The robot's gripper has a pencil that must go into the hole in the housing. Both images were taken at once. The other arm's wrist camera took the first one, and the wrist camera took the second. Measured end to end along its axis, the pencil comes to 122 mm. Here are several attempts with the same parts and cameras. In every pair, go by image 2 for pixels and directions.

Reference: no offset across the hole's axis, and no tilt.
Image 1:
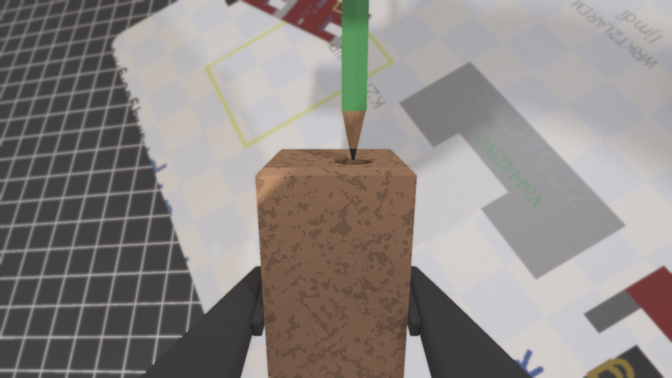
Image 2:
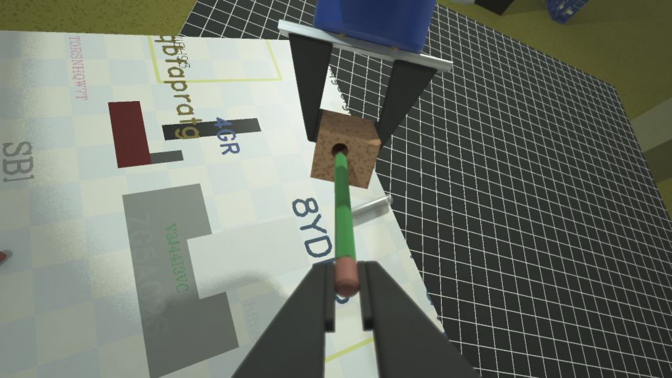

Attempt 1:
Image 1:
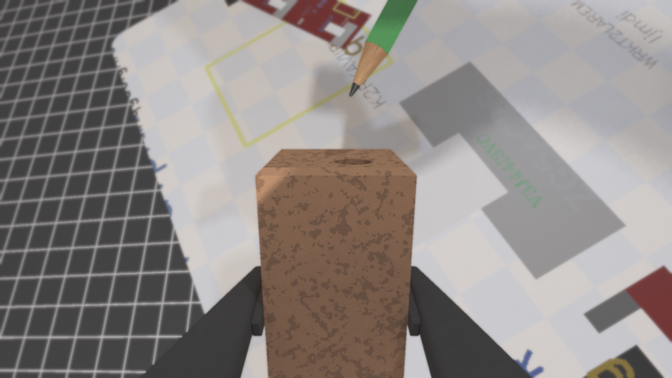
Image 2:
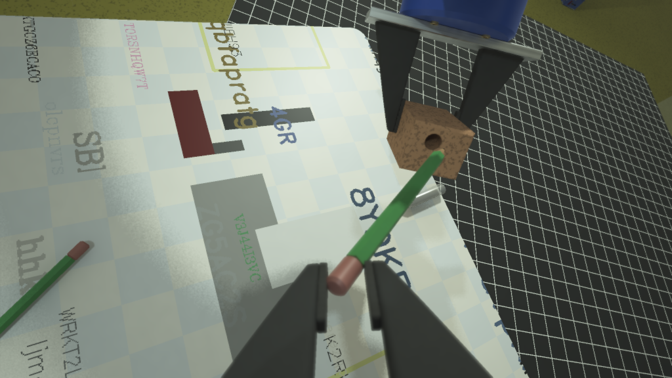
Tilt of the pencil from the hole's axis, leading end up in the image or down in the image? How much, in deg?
2° up
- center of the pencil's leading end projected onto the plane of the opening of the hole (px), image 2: (436, 139)

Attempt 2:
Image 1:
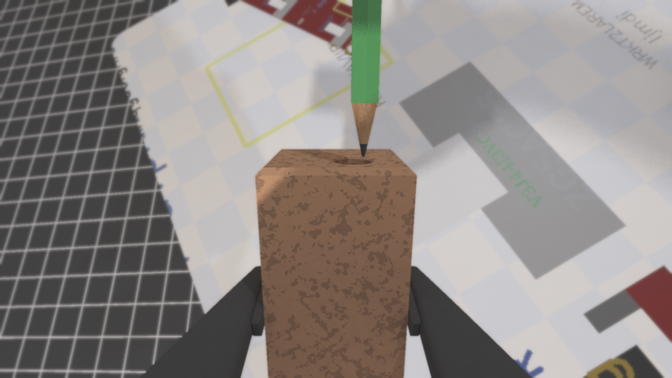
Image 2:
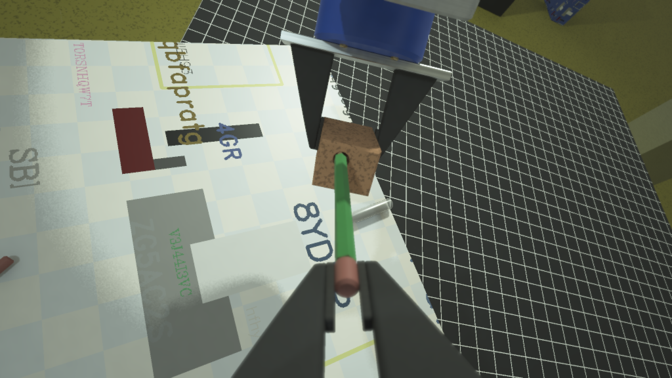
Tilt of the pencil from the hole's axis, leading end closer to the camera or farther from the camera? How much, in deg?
0°
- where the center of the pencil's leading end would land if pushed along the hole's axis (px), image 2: (339, 150)

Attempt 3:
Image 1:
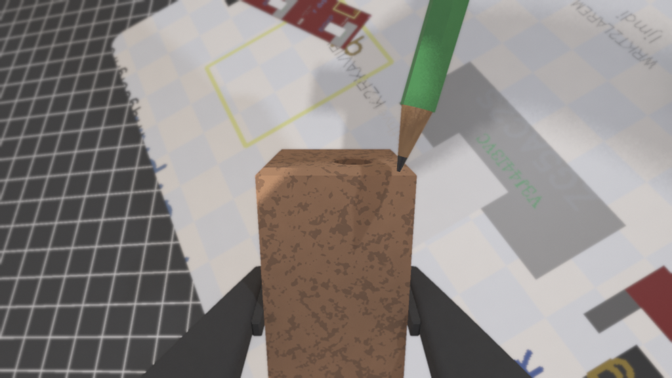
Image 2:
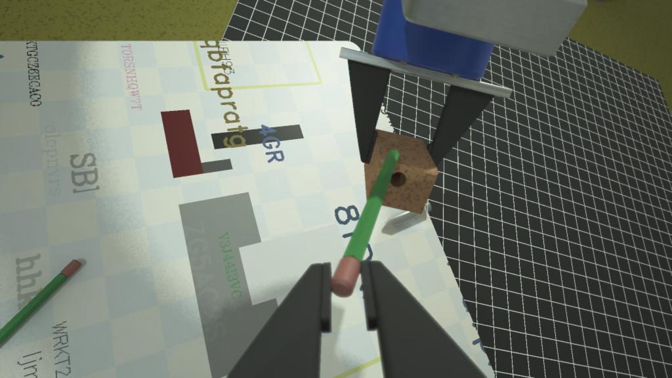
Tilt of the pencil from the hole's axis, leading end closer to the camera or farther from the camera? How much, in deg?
6° farther
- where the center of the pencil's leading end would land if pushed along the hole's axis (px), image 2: (396, 146)
